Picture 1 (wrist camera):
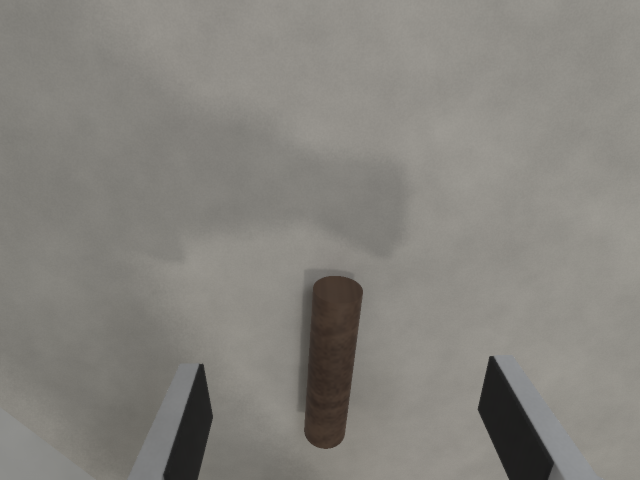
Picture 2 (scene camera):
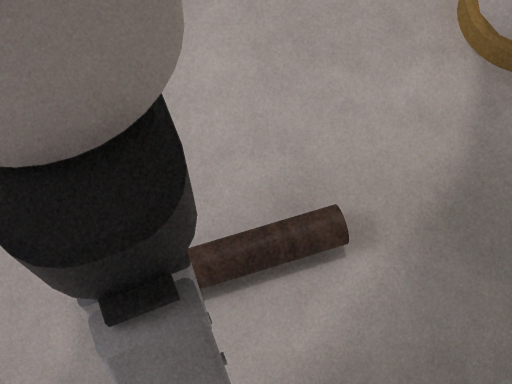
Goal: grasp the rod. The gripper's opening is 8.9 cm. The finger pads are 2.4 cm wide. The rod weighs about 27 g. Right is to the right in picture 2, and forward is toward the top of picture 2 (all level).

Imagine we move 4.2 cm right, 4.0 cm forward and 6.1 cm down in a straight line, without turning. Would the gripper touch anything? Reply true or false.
false
